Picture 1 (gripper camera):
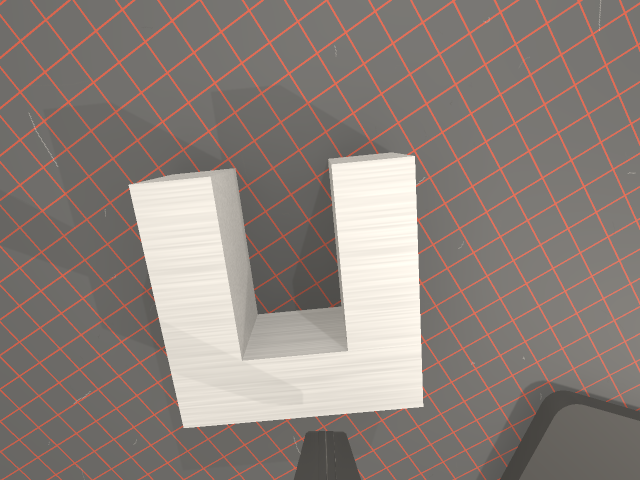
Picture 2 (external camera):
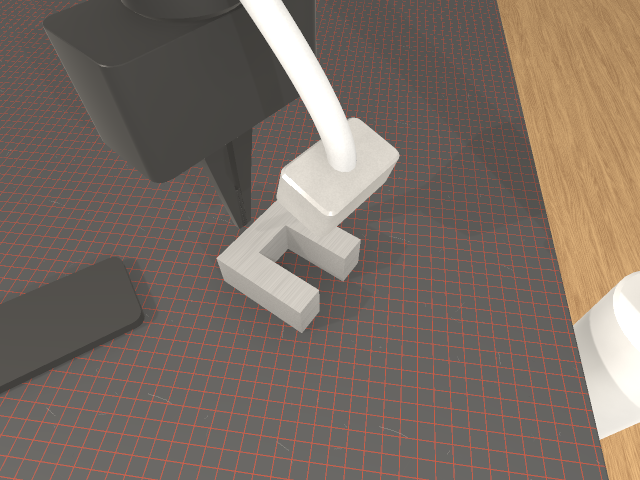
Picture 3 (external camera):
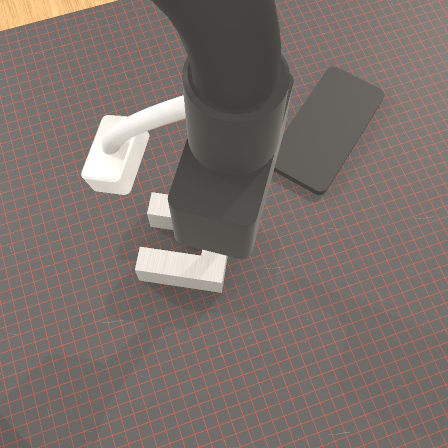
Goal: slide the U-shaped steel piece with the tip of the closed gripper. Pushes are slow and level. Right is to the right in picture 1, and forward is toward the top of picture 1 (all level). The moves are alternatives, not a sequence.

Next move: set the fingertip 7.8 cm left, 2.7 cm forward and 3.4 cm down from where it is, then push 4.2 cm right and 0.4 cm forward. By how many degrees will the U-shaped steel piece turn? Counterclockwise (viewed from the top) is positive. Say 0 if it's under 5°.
0

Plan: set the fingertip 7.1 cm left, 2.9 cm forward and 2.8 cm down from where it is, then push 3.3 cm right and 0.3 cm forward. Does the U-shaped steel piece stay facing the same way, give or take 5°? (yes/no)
yes

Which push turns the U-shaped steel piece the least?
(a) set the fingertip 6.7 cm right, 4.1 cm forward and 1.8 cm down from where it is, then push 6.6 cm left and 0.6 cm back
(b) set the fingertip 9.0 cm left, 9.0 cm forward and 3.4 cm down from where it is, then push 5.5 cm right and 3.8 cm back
(a)

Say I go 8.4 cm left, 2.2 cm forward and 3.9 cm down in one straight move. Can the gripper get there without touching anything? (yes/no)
no

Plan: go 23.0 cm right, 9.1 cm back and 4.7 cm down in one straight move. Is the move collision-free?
No.

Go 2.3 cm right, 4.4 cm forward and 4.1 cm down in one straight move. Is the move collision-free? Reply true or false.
false
